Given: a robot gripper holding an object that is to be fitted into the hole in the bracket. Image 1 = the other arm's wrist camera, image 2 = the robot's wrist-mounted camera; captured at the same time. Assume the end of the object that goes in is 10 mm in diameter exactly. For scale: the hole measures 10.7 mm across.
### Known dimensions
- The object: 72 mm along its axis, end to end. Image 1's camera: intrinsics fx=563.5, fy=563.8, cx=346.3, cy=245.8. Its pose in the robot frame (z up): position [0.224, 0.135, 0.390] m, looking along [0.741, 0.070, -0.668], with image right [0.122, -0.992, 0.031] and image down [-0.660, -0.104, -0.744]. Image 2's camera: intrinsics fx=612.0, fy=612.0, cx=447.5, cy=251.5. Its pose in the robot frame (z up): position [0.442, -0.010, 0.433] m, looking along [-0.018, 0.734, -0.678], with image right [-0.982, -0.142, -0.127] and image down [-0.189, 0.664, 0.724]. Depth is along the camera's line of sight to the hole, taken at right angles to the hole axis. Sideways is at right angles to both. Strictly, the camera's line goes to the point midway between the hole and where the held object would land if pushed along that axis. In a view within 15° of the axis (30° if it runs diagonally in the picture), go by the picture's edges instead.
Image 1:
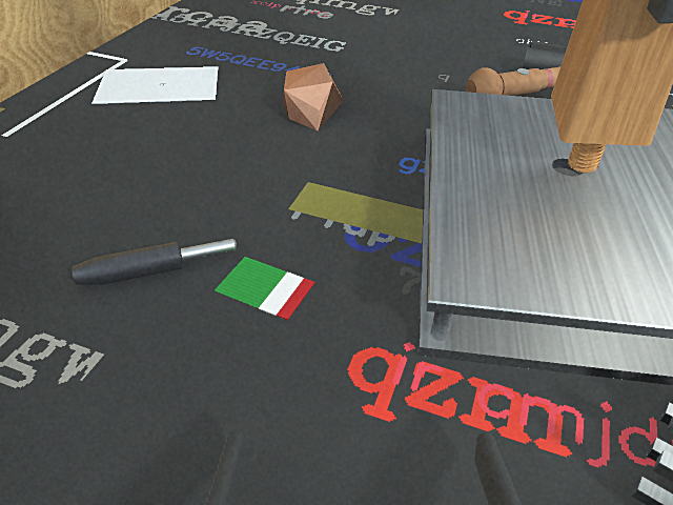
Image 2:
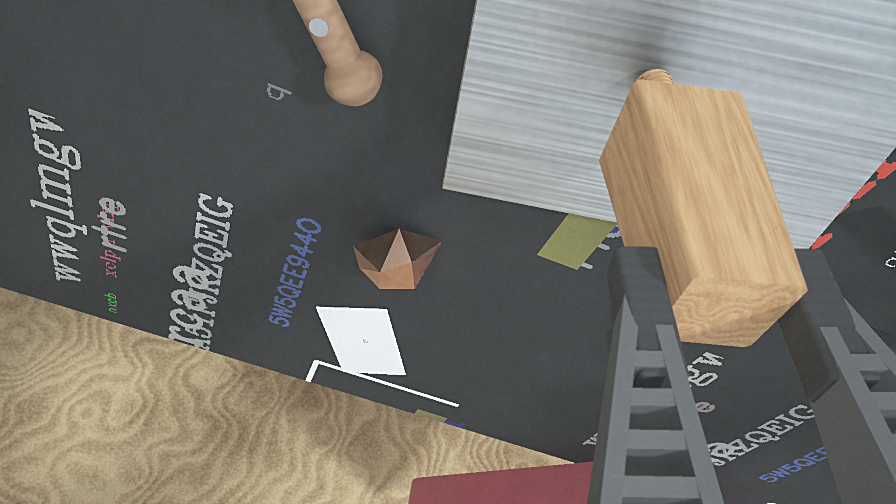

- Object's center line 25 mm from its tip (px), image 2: (672, 148)
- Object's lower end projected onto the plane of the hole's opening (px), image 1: (581, 167)
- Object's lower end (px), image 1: (582, 164)
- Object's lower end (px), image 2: (652, 84)
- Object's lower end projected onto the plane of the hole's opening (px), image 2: (651, 81)
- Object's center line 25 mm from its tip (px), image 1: (604, 101)
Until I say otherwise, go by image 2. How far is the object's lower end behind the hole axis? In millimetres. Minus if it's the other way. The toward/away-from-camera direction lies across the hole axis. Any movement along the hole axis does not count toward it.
-5
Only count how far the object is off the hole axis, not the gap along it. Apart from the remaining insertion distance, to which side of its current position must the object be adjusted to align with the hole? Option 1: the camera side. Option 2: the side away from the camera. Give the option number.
2
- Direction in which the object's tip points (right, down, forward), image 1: [0.04, 0.67, 0.74]
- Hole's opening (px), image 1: (567, 167)
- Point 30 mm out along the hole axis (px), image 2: (660, 167)
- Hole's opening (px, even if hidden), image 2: (648, 97)
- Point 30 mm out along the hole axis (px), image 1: (596, 84)
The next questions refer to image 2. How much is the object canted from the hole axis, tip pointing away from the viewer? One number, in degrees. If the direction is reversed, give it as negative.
-6
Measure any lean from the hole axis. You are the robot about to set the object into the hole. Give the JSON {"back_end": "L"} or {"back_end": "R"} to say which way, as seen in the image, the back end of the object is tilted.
{"back_end": "R"}
